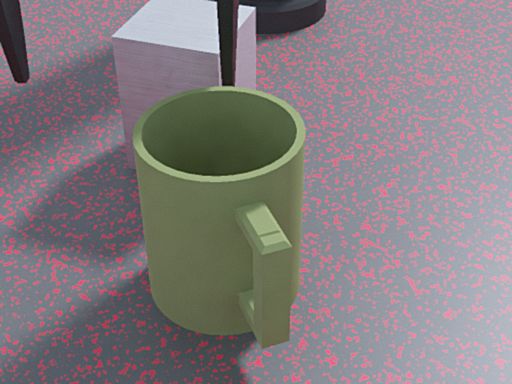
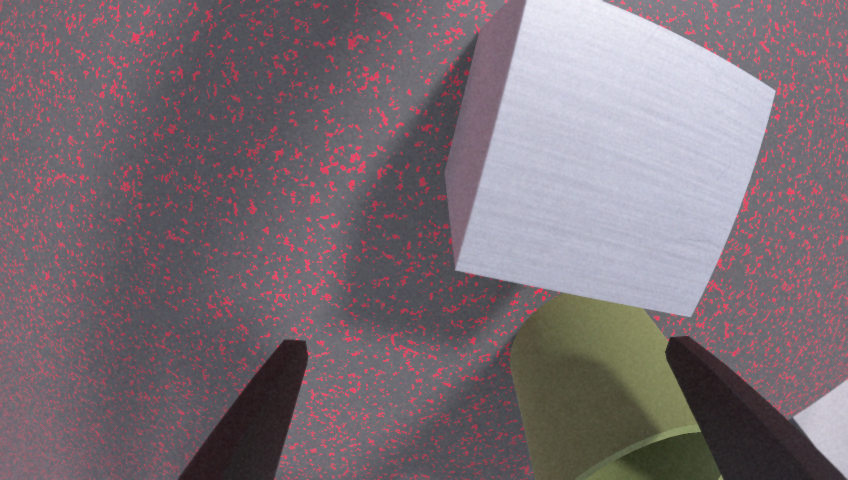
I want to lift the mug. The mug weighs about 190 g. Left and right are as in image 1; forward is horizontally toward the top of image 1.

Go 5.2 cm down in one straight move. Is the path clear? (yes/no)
yes
